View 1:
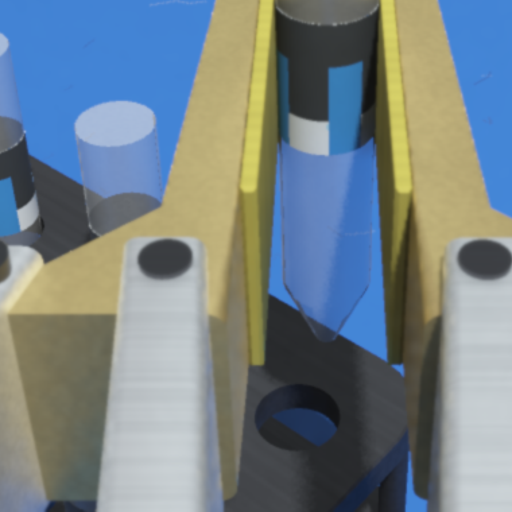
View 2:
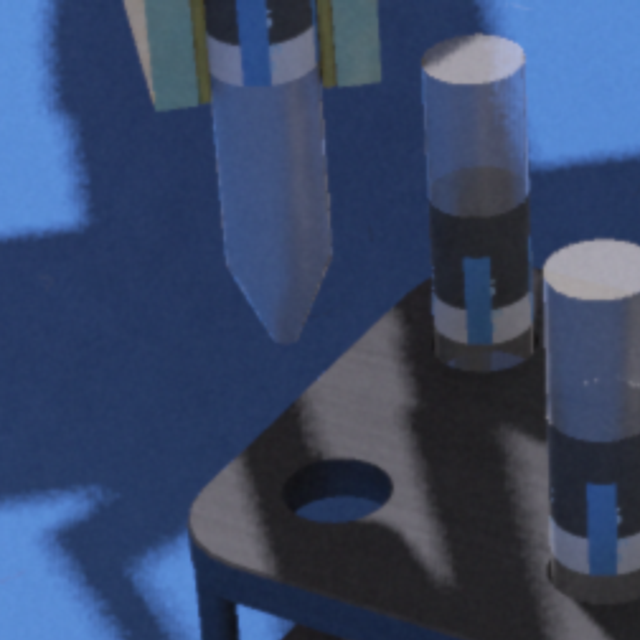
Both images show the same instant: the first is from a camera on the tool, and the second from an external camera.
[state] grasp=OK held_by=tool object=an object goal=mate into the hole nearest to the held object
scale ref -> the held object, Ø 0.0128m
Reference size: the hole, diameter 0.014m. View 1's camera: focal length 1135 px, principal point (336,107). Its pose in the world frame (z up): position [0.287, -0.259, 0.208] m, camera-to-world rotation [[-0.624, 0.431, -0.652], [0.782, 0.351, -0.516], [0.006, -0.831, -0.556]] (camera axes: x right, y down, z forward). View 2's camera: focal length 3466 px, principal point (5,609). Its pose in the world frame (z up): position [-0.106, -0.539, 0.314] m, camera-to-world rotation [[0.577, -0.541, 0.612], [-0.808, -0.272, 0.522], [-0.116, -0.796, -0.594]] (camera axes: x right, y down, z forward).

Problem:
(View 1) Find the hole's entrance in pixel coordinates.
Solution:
(297,416)
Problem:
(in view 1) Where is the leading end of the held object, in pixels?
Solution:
(326,334)
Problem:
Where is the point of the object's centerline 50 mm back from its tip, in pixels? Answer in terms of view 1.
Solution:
(326,49)
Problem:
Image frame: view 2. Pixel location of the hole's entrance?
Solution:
(337,489)
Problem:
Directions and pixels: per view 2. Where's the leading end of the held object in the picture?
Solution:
(285,337)
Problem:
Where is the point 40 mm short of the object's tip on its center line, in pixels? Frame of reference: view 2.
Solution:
(262,45)
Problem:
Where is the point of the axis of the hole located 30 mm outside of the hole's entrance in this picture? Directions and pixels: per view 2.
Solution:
(322,286)
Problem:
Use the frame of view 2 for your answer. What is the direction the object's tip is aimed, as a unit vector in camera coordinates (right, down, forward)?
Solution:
[0.12, 0.80, 0.59]
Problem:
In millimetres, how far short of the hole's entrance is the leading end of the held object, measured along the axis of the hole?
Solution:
21.6 mm
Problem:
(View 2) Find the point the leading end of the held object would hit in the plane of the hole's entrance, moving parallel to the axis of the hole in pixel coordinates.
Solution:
(297,481)
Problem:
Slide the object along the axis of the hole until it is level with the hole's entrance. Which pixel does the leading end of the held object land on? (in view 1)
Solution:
(326,430)
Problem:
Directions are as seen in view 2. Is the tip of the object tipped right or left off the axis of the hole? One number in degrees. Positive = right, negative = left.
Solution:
0.0
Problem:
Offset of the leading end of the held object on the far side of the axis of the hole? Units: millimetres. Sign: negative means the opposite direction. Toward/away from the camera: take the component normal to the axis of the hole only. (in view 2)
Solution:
2.5
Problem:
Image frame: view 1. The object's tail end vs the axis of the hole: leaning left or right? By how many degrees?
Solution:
0.0 degrees
